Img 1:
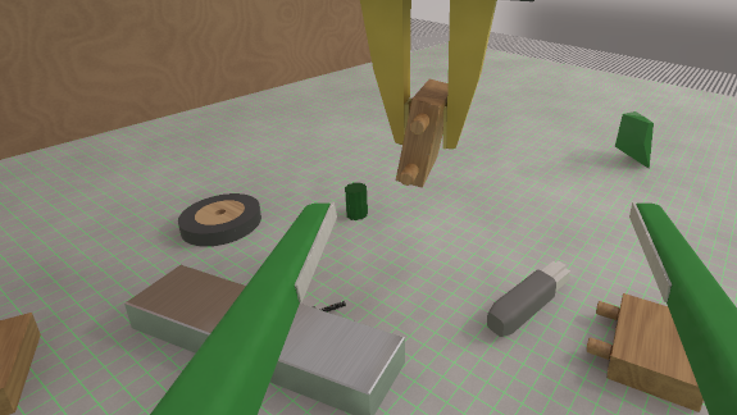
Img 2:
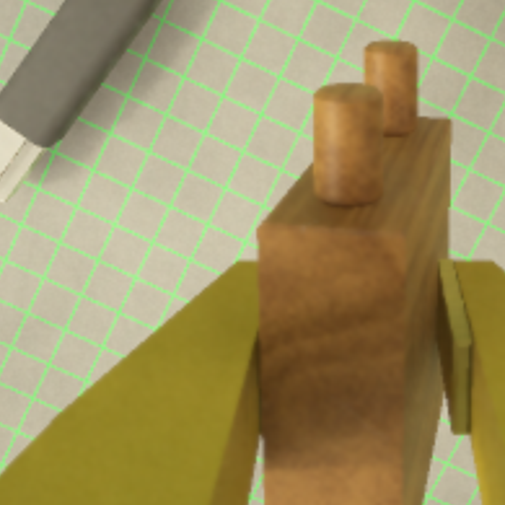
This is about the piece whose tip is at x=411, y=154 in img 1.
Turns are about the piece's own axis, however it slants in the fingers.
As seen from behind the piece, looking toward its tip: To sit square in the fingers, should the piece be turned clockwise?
Yes
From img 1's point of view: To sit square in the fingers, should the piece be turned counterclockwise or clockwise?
Counterclockwise
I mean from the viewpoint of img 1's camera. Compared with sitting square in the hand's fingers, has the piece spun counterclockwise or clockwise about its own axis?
Clockwise
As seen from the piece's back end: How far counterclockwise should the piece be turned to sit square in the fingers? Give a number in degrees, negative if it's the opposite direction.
-10.6
